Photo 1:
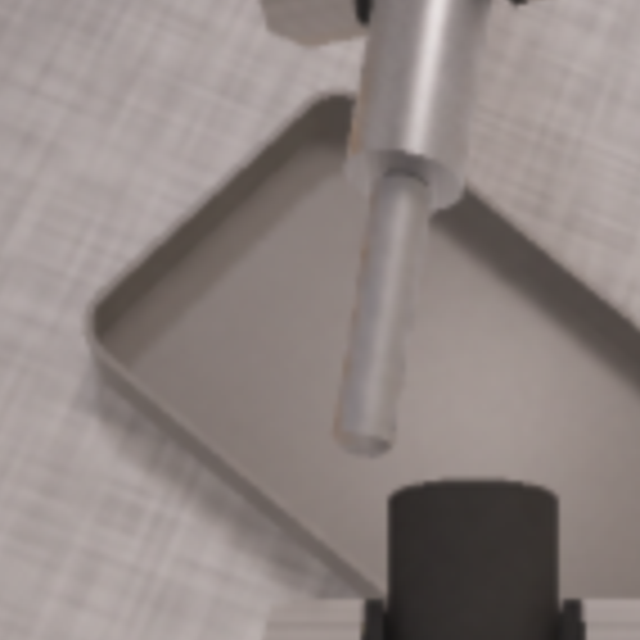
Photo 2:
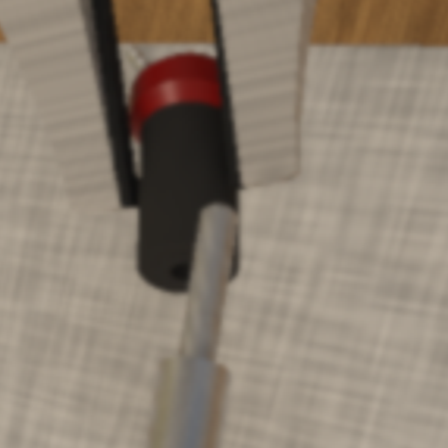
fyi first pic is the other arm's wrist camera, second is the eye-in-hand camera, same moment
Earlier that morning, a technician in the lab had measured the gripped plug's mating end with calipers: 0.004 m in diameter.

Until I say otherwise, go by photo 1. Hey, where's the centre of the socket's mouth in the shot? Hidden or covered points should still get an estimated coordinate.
(473, 496)
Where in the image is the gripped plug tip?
(360, 450)
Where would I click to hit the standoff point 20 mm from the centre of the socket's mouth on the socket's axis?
(473, 234)
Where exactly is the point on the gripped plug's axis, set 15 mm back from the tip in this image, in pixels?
(396, 225)
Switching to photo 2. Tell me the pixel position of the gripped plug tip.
(220, 210)
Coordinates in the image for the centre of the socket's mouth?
(187, 271)
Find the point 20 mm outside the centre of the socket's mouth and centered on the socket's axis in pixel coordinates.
(186, 425)
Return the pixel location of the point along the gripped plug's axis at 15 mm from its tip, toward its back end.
(199, 343)
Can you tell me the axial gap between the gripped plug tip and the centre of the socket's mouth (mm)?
0.4 mm
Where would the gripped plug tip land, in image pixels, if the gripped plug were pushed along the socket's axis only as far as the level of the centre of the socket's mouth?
(220, 207)
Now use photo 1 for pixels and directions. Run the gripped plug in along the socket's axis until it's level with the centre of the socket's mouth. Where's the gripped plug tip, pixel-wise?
(360, 456)
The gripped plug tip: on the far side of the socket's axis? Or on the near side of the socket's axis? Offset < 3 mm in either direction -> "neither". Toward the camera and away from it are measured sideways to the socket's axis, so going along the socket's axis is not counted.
near side
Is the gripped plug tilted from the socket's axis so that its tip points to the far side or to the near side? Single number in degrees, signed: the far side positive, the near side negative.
-0.3
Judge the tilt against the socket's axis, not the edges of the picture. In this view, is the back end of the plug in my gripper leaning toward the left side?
No
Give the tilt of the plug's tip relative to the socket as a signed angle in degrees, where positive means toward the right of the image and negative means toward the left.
-8.6°
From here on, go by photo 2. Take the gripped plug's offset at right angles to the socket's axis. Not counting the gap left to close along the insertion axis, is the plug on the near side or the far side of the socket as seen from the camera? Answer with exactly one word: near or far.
near
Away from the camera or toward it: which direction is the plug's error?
Toward the camera.
